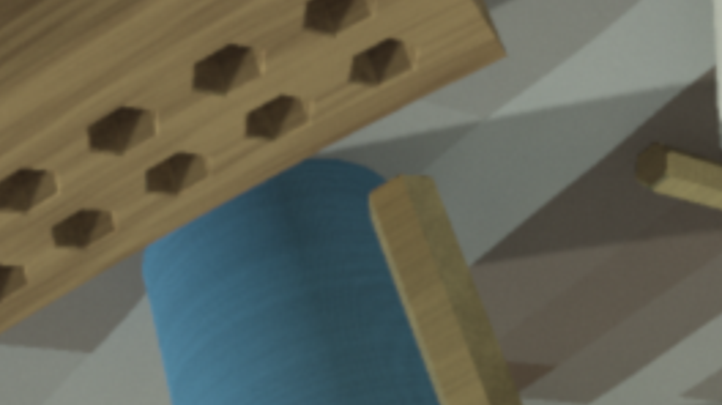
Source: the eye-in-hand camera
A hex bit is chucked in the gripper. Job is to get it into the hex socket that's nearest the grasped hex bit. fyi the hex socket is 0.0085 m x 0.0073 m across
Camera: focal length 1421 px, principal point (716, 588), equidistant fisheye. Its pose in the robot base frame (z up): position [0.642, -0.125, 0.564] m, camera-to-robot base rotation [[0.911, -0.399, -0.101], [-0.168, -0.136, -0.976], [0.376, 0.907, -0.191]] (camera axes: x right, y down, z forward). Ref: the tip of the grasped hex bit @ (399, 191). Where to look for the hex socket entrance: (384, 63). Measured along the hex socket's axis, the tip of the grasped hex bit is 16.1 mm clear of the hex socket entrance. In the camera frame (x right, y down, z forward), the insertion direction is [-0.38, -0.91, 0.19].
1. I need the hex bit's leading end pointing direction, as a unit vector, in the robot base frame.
[-0.01, 0.00, -1.00]
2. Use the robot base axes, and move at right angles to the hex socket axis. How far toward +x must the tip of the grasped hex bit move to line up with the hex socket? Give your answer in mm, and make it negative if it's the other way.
3.1
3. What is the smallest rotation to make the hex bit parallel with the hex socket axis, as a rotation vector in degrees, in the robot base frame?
[0, -1, 0]
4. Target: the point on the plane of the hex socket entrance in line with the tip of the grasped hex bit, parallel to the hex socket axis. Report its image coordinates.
(358, 75)
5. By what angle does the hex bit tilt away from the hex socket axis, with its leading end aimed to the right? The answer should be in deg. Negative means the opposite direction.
-1
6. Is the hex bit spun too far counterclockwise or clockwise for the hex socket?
Counterclockwise
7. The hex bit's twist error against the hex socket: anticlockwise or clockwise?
The twist error is anticlockwise.
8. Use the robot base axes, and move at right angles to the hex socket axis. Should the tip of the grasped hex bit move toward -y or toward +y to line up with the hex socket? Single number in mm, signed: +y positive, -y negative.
-0.3
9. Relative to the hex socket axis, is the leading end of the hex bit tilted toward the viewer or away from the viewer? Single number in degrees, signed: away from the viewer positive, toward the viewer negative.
0
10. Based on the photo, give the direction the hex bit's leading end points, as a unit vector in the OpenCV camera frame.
[-0.39, -0.90, 0.19]
